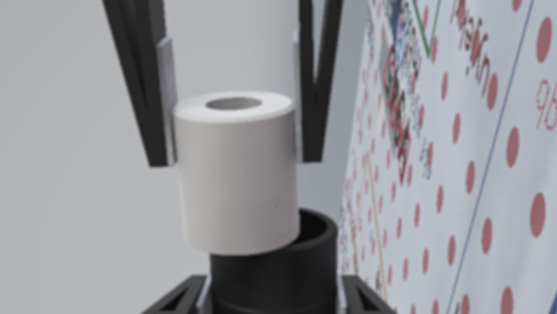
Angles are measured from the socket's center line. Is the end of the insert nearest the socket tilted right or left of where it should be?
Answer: right
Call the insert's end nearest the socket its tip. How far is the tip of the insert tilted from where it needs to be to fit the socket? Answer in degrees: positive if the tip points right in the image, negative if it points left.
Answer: +2°
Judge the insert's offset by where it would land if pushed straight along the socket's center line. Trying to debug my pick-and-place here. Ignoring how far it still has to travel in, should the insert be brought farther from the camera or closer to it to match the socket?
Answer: Farther
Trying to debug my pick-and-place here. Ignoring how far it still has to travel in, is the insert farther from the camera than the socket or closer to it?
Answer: Closer
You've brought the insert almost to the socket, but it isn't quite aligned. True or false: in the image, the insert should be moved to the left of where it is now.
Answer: False
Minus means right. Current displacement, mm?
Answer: 5.6 mm
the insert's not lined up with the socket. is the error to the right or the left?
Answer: to the left
